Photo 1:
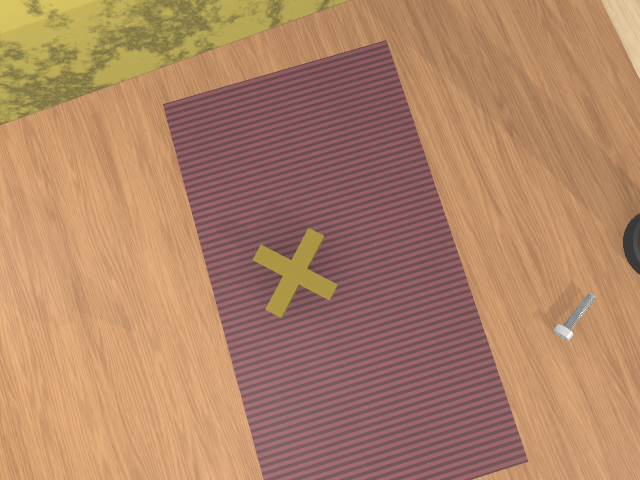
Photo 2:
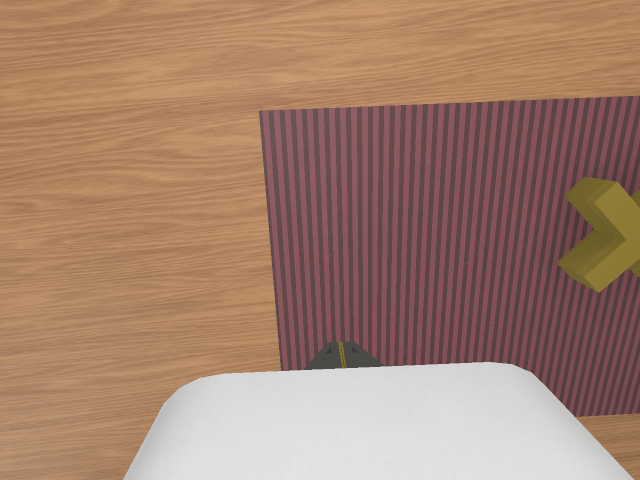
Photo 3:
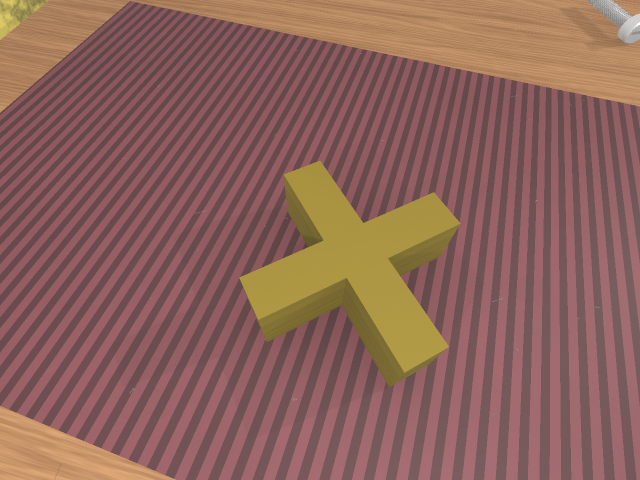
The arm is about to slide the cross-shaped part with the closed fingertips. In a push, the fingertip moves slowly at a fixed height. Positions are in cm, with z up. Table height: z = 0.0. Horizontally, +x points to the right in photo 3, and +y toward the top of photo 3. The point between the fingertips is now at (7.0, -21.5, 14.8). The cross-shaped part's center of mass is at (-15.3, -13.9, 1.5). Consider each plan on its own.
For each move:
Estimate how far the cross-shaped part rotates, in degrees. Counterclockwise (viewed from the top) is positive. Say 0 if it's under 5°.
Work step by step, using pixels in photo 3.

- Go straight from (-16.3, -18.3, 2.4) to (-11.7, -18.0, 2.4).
Center of mass: (352, 265)
Path: (332, 357) to (453, 352)
Looking along the push, its line passes 4.3 cm right of the center of mass.
Pushing on the right turns it counterclockwise.
Answer: 20

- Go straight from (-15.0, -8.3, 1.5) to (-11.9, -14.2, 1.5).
Center of mass: (352, 265)
Path: (354, 174) to (426, 272)
Looking along the push, its line passes 2.9 cm left of the center of mass.
Pushing on the left turns it clockwise.
Answer: -35

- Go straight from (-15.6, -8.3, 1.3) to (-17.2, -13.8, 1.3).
Center of mass: (352, 265)
Path: (343, 176) to (312, 267)
Looking along the push, its line passes 1.8 cm right of the center of mass.
Pushing on the right turns it counterclockwise.
Answer: 36

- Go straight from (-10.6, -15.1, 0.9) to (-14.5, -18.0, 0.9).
Center of mass: (352, 265)
Path: (454, 296) to (374, 359)
Looking along the push, its line passes 3.8 cm left of the center of mass.
Pushing on the left turns it clockwise.
Answer: -32

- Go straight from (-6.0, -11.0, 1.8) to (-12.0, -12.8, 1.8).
Center of mass: (352, 265)
Path: (537, 213) to (423, 243)
The line of the push goes through the center of mass.
That leaves almost no lever to turn it.
Answer: 0

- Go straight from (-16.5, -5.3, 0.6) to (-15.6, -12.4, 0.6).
Center of mass: (352, 265)
Path: (325, 146) to (344, 248)
The line of the push goes through the center of mass.
The fingertip meets that side 70° from head-on, so it slides along it, and the force ends up right of the center of mass.
That turns it counterclockwise.
Answer: 17

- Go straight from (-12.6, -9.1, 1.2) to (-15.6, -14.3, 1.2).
Center of mass: (352, 265)
Path: (397, 189) to (345, 277)
The line of the push goes through the center of mass.
That leaves almost no lever to turn it.
Answer: 0
